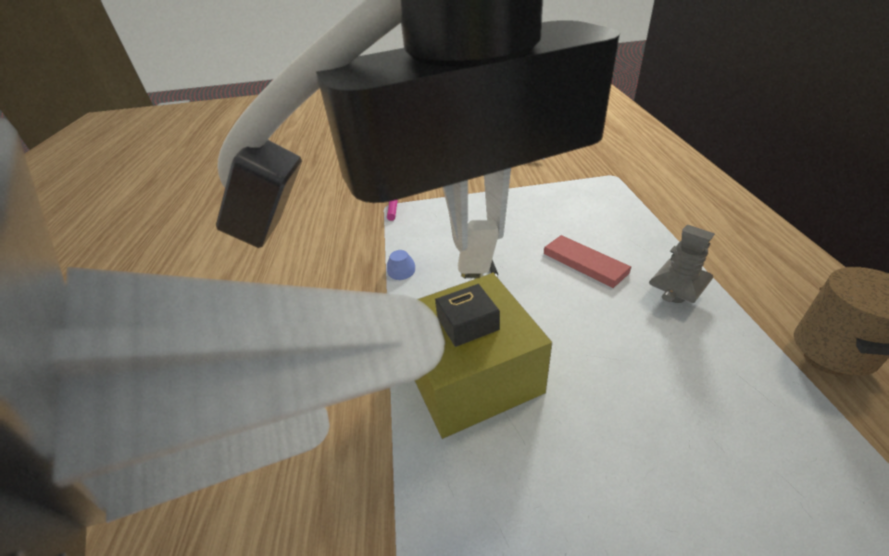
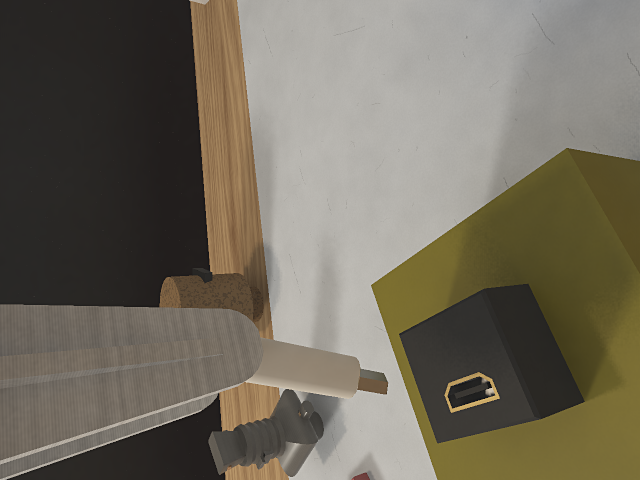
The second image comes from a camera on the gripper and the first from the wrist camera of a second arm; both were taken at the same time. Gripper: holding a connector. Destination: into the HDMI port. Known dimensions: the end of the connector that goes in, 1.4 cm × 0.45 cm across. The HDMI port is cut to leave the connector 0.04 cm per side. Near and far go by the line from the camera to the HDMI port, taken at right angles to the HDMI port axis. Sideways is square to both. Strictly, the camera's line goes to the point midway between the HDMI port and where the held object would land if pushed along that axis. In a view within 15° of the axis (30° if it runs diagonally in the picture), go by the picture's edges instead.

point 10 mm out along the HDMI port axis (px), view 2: x=441, y=399

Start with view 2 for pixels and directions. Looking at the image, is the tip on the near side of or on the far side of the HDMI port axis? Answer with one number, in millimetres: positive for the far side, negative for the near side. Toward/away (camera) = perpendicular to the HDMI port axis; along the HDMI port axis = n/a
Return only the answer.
+5.0

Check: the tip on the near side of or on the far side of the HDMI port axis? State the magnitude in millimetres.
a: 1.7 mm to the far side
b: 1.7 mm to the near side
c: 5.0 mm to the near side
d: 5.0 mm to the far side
d
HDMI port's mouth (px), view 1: x=461, y=299
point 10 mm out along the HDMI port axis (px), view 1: x=460, y=288
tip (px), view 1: x=471, y=275
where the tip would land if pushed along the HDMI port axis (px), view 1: x=472, y=304
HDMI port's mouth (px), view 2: x=468, y=391
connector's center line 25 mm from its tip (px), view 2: x=274, y=363

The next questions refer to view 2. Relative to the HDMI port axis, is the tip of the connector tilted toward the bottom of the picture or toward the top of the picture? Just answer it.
down

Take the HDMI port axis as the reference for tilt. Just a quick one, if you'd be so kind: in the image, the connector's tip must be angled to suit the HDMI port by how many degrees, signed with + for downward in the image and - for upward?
-19°
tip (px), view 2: x=371, y=381

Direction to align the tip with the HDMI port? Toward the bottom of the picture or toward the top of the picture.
down

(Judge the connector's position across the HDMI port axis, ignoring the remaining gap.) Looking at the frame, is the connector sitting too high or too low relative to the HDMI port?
Too high
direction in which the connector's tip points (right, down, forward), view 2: [0.87, 0.27, 0.40]
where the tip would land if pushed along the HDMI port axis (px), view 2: x=444, y=364
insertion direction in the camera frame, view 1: [0.08, 0.76, 0.64]

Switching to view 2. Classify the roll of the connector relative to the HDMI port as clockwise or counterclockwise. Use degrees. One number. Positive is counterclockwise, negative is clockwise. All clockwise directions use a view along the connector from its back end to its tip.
-20

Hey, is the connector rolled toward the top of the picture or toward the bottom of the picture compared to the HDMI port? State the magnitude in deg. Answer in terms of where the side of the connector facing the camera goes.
down, 20°

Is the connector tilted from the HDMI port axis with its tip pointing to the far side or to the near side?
near side

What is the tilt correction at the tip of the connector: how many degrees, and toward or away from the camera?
2° away from the camera

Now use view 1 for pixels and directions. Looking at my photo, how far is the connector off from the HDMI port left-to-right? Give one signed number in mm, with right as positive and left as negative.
+7.3 mm

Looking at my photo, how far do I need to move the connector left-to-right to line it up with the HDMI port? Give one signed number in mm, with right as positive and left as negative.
-7.3 mm
